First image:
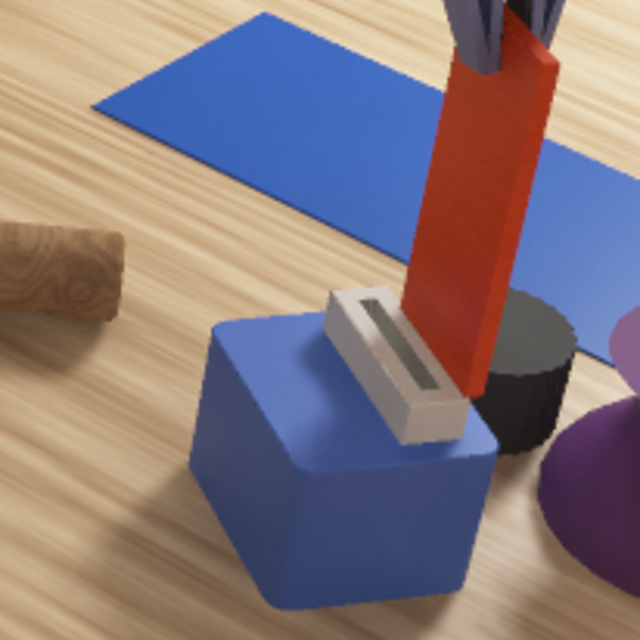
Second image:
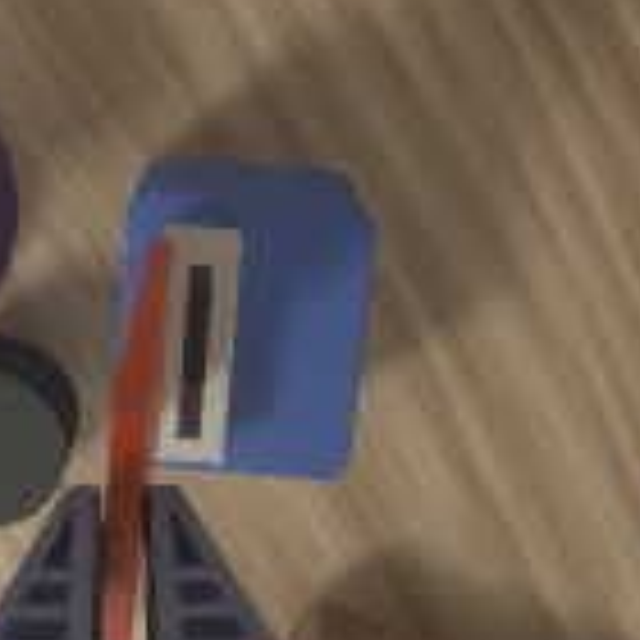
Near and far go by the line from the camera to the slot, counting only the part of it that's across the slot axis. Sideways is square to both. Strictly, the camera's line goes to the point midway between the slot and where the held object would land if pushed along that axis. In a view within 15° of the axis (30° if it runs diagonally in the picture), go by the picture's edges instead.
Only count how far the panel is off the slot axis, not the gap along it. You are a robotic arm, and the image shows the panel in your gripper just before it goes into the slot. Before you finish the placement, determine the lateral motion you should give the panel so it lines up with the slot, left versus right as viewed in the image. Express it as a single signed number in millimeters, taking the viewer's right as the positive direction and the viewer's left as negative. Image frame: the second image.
+7 mm

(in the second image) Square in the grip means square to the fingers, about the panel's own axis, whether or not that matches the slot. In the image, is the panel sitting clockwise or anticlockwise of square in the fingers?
clockwise

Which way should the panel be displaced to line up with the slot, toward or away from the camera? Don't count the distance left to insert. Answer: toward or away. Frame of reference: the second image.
away
